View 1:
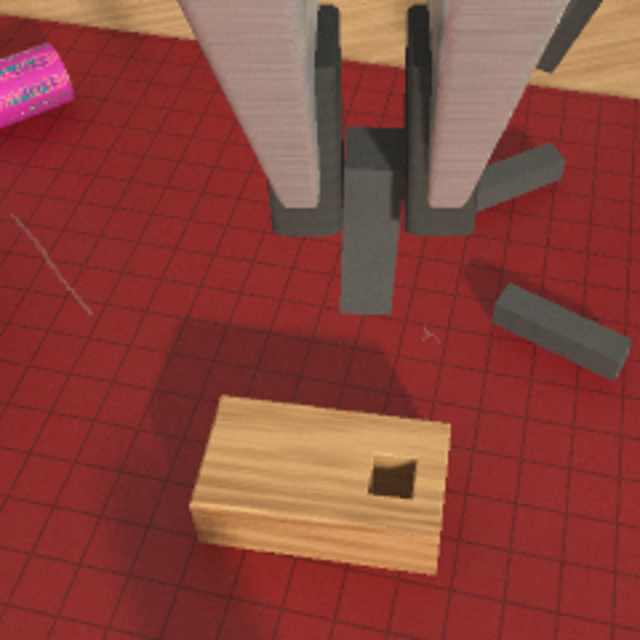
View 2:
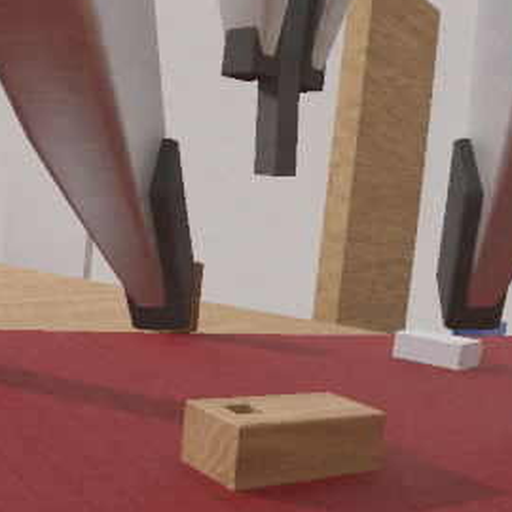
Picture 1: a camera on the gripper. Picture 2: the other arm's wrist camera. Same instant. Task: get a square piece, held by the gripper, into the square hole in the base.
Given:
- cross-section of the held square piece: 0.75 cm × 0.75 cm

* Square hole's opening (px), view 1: (392, 475)
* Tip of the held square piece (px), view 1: (365, 293)
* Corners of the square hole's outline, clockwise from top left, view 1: (373, 453), (416, 458), (411, 498), (367, 492)
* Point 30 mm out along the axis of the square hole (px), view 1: (394, 388)
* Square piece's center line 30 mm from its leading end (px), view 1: (374, 156)
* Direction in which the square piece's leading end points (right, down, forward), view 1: [-0.04, 0.67, 0.74]
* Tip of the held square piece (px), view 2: (274, 175)
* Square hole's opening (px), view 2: (243, 408)
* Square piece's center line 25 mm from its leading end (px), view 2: (279, 77)
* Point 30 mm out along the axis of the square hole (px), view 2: (255, 291)
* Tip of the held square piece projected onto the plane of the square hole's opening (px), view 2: (250, 404)
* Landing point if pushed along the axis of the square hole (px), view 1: (367, 488)
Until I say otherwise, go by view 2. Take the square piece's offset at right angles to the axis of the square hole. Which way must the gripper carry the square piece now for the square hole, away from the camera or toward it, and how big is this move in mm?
Toward the camera, 5.3 mm.
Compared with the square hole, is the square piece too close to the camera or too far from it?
Too far
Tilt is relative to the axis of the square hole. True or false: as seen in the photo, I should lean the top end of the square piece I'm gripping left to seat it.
False
